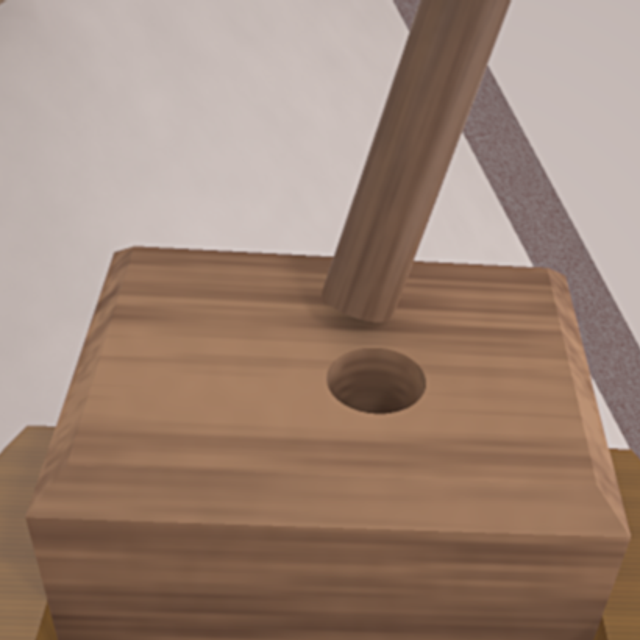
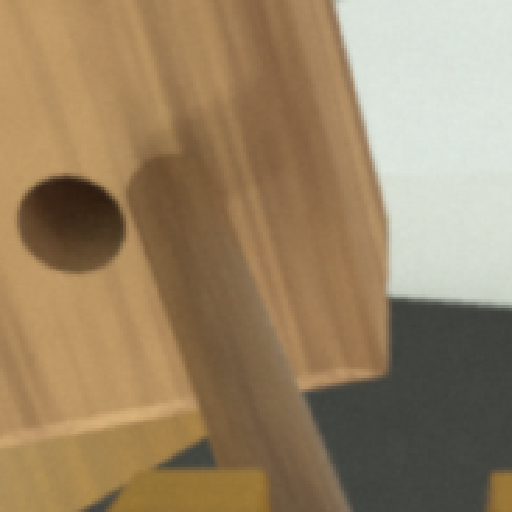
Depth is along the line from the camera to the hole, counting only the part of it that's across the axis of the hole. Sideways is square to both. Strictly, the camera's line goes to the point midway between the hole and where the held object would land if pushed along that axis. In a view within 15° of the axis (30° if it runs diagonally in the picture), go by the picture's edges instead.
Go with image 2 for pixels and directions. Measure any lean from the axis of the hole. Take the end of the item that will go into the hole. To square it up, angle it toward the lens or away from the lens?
Away from the lens

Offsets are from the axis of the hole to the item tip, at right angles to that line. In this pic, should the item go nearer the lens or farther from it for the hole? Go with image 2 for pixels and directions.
Farther

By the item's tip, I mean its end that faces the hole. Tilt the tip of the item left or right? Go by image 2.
Right

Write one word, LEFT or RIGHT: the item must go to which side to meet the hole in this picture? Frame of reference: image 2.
LEFT
